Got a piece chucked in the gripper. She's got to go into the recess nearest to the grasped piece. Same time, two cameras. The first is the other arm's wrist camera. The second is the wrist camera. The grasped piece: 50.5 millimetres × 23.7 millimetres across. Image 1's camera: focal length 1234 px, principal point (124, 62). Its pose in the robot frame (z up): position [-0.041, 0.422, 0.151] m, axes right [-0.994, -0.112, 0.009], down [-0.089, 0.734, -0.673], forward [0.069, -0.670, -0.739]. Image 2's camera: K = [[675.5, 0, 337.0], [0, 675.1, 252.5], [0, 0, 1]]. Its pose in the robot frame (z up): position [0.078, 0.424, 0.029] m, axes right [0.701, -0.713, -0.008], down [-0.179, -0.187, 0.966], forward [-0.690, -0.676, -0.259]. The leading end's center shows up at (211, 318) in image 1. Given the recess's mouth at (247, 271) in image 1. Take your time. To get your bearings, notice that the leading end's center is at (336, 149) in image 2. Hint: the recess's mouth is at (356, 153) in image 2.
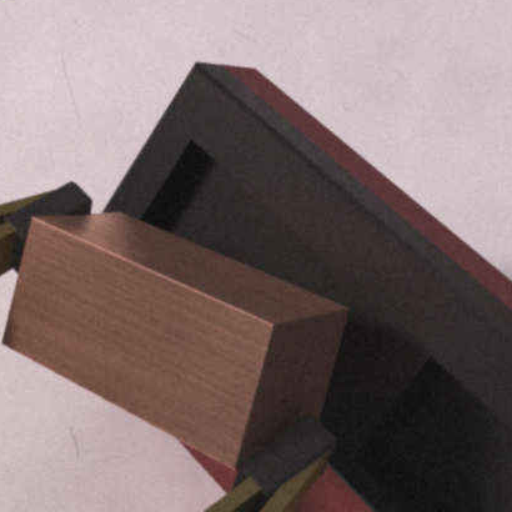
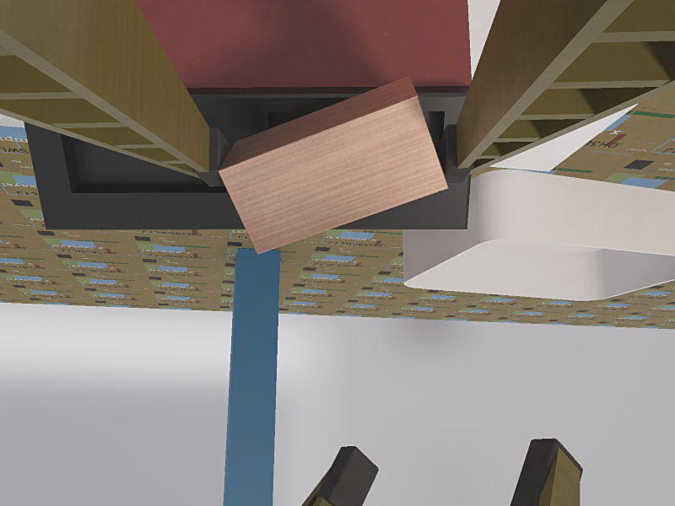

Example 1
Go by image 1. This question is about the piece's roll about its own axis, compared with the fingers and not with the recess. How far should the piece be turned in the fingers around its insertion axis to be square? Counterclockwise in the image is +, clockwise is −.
-19.7°
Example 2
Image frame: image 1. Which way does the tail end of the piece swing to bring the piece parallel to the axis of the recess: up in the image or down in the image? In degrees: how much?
0.0°
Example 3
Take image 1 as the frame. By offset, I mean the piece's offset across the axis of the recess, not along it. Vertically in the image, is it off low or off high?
Low
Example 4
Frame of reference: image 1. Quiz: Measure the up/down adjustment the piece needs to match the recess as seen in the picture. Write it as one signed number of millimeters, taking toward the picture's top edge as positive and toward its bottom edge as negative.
+7.6 mm
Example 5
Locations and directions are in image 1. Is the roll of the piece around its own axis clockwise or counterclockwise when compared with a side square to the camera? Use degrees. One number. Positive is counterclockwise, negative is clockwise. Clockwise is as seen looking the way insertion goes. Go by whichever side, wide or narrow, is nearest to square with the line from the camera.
-30.5
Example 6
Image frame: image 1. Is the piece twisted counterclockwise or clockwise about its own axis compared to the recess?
Counterclockwise
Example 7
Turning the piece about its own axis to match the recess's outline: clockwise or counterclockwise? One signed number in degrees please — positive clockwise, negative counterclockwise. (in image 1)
20.4
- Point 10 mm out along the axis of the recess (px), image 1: (220, 274)
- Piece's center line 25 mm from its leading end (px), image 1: (131, 334)
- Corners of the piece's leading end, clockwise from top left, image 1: (120, 212), (350, 308), (314, 439), (91, 327)
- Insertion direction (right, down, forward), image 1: [0.59, 0.07, 0.81]
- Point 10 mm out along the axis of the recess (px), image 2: (355, 162)
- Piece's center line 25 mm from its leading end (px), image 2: (333, 177)
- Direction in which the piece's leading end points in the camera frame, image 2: [0.03, -0.41, 0.91]
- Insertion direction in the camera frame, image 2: [0.03, -0.41, 0.91]
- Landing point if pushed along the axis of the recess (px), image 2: (337, 135)
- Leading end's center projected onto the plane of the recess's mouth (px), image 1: (252, 310)
